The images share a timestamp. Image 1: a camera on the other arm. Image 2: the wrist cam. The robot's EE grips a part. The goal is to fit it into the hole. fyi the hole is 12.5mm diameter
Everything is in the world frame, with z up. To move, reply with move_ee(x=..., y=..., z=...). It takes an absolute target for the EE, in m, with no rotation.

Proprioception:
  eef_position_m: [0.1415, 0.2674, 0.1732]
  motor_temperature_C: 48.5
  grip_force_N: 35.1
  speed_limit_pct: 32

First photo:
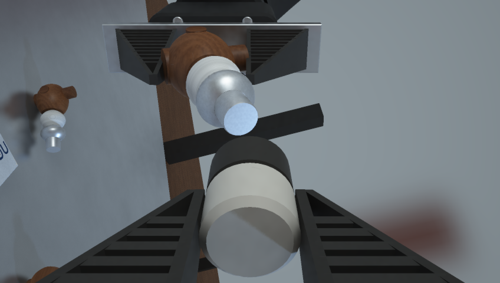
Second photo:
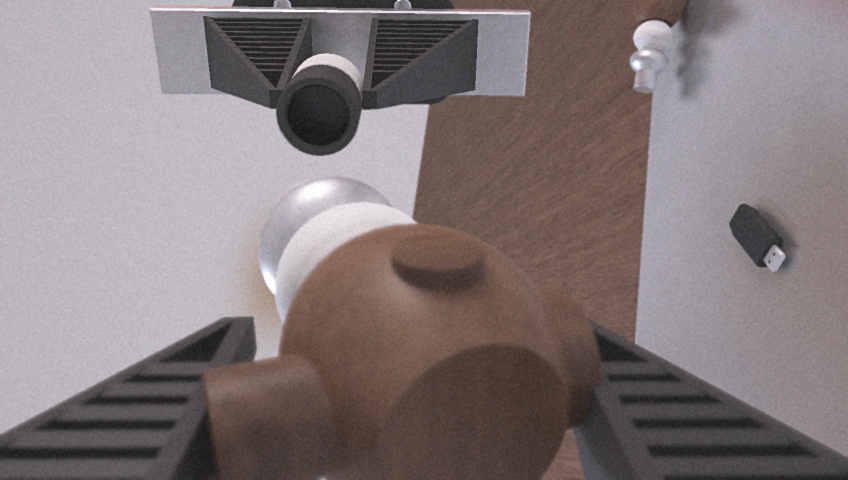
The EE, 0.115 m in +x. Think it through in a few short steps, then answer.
Now at [0.1415, 0.2674, 0.1732]
Move by [0.1150, 0.0000, 0.0000]
x: 0.1415 + 0.1150 = 0.2565
y: 0.2674 + 0.0000 = 0.2674
z: 0.1732 + 0.0000 = 0.1732
So: move_ee(x=0.2565, y=0.2674, z=0.1732)
